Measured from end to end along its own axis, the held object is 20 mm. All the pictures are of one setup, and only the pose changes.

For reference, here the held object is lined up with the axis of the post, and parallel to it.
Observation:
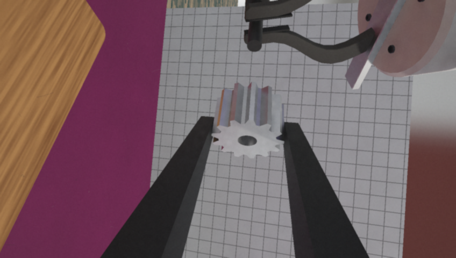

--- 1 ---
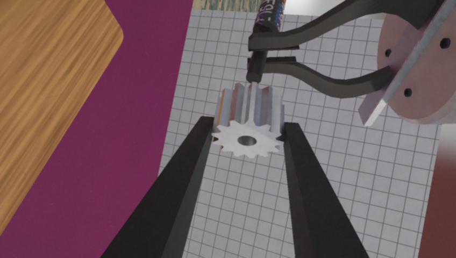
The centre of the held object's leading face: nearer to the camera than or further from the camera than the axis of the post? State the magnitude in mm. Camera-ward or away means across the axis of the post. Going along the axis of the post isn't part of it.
nearer, 3.5 mm

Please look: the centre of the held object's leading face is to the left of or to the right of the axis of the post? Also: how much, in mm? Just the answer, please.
right, 1.7 mm

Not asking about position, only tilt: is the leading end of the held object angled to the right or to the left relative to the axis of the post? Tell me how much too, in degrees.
left, 7 degrees

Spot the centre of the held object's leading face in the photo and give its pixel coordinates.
(250, 104)

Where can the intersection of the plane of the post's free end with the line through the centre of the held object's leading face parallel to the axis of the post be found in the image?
(258, 74)

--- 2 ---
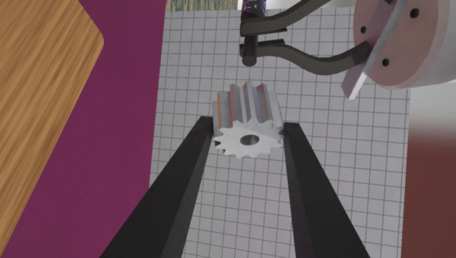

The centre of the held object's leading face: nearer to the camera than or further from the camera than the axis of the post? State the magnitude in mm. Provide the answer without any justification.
nearer, 5.4 mm

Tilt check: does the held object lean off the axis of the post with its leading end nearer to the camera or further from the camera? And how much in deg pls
further, 2 degrees

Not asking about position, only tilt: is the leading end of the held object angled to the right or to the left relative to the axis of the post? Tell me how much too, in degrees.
left, 9 degrees

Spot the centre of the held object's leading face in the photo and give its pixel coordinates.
(245, 105)

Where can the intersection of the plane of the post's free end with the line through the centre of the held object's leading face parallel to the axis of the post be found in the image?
(249, 53)

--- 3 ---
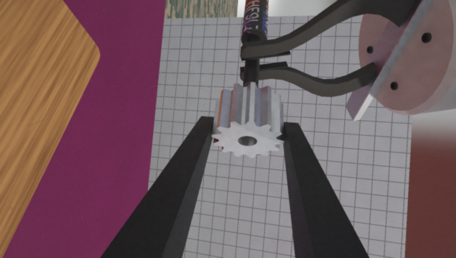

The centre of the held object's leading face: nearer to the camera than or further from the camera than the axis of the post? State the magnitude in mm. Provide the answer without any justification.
nearer, 6.7 mm

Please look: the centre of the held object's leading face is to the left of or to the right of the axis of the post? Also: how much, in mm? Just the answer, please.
right, 0.1 mm

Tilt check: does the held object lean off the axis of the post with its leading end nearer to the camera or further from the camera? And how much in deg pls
nearer, 2 degrees

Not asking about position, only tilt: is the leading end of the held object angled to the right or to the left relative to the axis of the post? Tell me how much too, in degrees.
left, 1 degree

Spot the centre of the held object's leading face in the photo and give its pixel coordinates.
(249, 104)

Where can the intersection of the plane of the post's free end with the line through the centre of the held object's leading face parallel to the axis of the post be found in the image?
(251, 78)

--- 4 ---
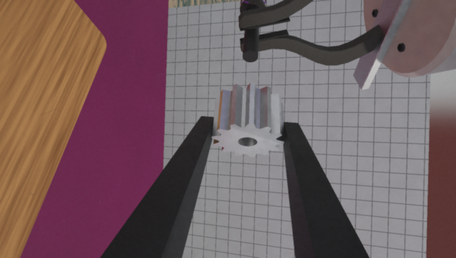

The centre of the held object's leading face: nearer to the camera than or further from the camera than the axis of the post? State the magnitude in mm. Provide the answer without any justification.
further, 1.5 mm

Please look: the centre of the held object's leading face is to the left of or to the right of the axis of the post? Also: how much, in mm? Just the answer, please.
right, 0.6 mm

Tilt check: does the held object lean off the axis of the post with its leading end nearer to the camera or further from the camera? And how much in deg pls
nearer, 2 degrees

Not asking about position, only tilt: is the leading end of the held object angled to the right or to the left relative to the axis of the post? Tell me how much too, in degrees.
left, 1 degree

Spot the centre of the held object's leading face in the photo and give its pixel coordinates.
(248, 104)

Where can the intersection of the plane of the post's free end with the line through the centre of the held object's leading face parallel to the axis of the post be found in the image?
(251, 58)

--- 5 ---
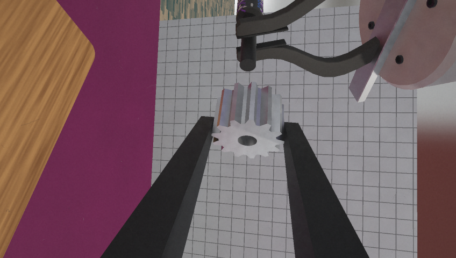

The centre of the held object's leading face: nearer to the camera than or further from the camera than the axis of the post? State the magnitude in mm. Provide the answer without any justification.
further, 5.4 mm

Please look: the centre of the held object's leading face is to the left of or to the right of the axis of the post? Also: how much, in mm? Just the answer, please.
right, 1.7 mm

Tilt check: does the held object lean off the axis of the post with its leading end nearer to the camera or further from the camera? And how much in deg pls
nearer, 1 degree

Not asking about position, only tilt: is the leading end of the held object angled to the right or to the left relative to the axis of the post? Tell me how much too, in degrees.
right, 2 degrees

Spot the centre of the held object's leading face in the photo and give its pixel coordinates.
(249, 104)

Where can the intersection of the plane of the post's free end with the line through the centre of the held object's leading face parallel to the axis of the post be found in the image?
(250, 73)

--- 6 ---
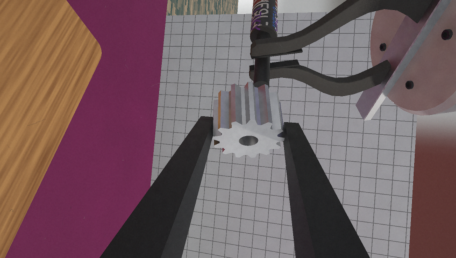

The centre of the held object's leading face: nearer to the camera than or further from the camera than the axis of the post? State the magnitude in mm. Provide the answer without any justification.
nearer, 1.9 mm

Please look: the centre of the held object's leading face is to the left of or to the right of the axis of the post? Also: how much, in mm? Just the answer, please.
left, 6.3 mm

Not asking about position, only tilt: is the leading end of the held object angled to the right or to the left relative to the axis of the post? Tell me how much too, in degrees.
left, 6 degrees

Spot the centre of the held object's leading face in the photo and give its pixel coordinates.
(246, 104)

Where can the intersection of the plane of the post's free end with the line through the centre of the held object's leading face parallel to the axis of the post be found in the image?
(248, 83)

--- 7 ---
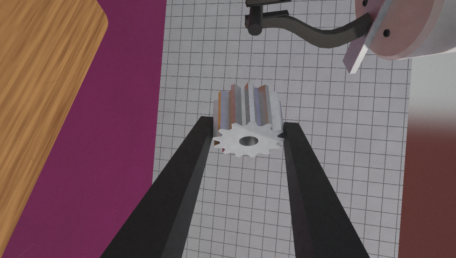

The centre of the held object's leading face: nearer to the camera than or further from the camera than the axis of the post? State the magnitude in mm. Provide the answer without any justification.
nearer, 1.5 mm

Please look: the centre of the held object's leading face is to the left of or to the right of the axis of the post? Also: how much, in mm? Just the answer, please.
left, 1.4 mm

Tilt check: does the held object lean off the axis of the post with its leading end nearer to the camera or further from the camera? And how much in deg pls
0 degrees

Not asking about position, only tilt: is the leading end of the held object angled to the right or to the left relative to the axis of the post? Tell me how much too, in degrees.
left, 6 degrees

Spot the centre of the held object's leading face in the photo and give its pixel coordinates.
(246, 104)

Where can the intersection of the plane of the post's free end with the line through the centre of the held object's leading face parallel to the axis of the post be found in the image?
(252, 27)
